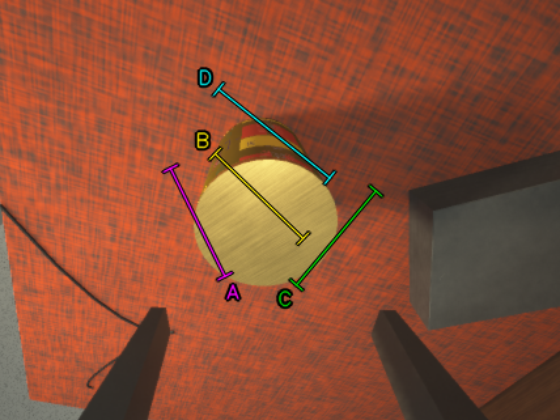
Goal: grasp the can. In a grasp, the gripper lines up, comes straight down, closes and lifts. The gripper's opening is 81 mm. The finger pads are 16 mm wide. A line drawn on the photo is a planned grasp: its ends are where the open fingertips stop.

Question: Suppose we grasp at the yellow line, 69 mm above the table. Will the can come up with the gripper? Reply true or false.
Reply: true
